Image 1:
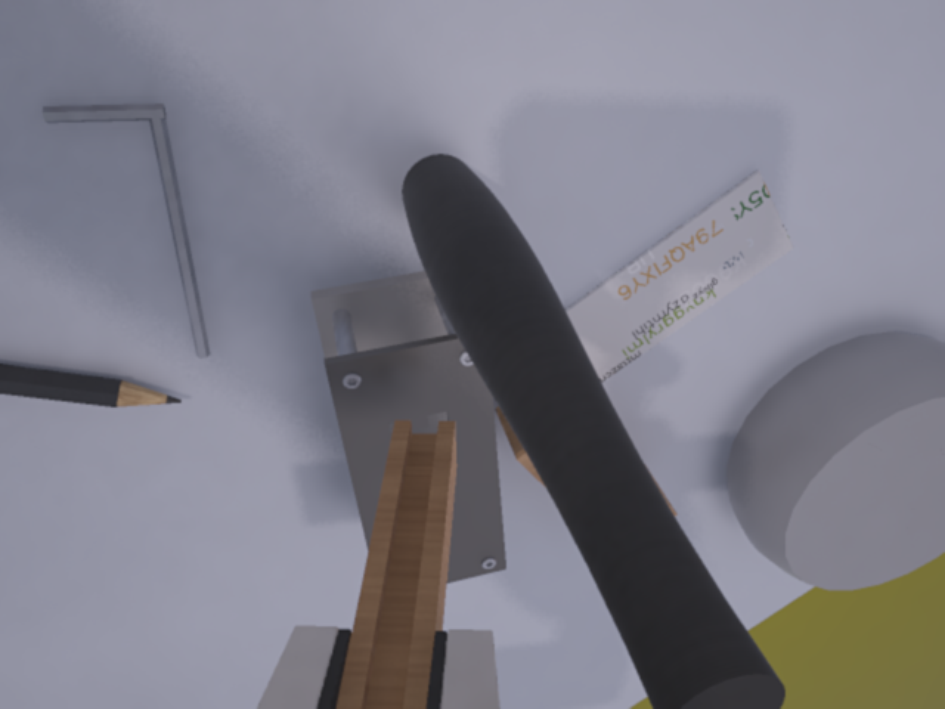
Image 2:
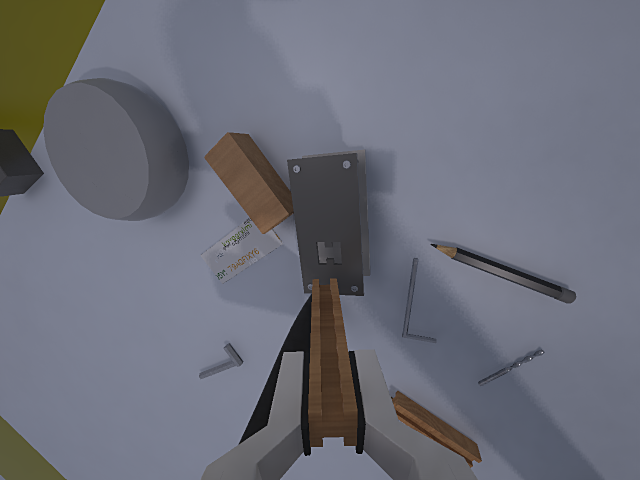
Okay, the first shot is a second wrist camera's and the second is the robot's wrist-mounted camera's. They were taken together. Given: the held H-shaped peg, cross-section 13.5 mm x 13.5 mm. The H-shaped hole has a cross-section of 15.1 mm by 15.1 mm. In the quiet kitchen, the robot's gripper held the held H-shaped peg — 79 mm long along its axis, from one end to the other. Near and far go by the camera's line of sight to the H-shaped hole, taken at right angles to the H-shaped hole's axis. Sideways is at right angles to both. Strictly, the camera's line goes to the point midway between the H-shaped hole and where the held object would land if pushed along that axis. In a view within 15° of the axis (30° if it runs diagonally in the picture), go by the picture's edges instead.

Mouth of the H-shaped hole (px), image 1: (422, 440)
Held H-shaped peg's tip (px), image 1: (426, 443)
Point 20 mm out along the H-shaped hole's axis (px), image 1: (436, 492)
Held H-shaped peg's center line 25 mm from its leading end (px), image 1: (415, 525)
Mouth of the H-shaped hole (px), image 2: (329, 253)
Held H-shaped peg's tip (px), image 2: (324, 289)
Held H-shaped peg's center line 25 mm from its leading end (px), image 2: (326, 315)
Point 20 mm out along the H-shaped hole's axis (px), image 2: (320, 267)
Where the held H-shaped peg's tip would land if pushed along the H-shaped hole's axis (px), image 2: (331, 274)
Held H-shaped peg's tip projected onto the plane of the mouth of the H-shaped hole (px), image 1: (413, 396)

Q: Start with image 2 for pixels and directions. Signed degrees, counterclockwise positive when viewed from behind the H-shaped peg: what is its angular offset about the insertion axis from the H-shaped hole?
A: -4

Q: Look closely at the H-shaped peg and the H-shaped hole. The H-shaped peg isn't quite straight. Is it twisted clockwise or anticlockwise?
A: clockwise

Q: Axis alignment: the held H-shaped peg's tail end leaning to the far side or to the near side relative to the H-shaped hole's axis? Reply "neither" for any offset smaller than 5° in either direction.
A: Near side

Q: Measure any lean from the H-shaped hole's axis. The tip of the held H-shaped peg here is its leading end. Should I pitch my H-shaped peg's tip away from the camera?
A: No.

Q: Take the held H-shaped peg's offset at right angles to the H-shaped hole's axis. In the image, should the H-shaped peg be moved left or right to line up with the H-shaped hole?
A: Left

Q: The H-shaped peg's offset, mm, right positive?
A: 7.8 mm

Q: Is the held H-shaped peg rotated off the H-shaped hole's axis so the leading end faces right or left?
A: Left

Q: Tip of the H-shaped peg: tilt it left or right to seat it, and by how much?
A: Right by 14°

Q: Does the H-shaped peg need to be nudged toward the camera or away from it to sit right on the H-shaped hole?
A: Toward it
